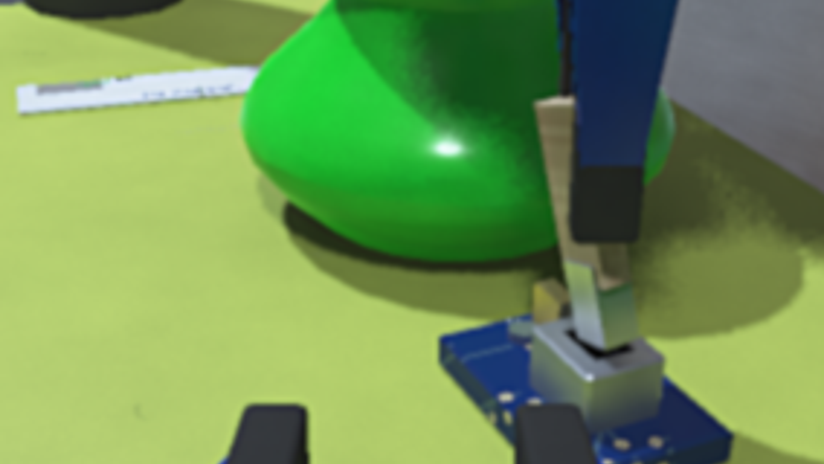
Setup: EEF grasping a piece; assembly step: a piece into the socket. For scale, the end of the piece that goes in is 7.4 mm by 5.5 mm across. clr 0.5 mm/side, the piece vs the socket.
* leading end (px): [608, 339]
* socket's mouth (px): [598, 340]
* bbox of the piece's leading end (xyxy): [577, 328, 640, 350]
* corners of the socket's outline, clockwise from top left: [562, 331], [601, 321], [635, 350], [595, 361]
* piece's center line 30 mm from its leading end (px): [571, 125]
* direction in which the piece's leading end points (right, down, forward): [0.21, 0.95, 0.25]
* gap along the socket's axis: 1 mm
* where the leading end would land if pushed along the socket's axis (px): [607, 348]

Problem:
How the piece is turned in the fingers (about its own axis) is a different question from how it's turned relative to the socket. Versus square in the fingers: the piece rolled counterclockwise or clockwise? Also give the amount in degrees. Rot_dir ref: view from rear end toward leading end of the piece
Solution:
counterclockwise, 26°

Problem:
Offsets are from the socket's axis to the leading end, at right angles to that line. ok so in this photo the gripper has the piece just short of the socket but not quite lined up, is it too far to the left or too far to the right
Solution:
too far to the right

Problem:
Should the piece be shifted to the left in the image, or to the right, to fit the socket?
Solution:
It should be shifted to the left.

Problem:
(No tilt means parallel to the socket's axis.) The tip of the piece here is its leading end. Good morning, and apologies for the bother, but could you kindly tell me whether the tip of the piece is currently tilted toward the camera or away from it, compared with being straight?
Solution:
Toward

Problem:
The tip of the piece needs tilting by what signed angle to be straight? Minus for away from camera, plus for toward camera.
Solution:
-12°

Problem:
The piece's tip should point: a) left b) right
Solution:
a

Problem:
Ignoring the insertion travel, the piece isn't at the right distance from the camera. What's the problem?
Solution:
It's too close to the camera.

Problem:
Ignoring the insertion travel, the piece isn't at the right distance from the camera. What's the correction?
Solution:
Move it farther from the camera.
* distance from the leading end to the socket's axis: 2 mm
